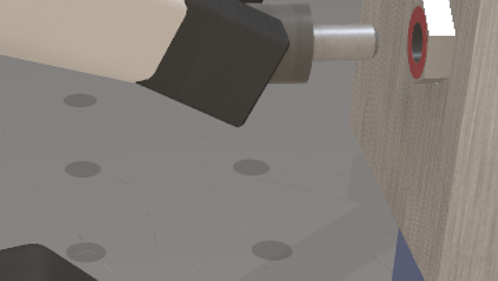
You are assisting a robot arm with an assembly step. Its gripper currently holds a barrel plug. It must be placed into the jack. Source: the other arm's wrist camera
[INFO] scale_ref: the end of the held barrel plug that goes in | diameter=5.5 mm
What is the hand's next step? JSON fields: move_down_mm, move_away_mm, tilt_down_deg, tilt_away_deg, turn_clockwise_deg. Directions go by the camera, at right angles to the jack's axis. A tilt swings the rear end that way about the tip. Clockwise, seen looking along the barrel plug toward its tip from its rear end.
{"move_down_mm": 0.3, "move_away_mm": -12.4, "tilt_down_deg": 0, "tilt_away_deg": 0, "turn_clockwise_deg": 0}
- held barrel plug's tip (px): (375, 42)
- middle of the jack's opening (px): (417, 42)
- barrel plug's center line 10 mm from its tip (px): (311, 43)
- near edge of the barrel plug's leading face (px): (378, 41)
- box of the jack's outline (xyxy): [411, 21, 422, 63]
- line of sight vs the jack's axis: 75 deg
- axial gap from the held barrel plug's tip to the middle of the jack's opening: 3.1 mm
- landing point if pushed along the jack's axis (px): (395, 41)
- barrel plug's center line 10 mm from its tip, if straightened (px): (312, 43)
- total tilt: 1 deg
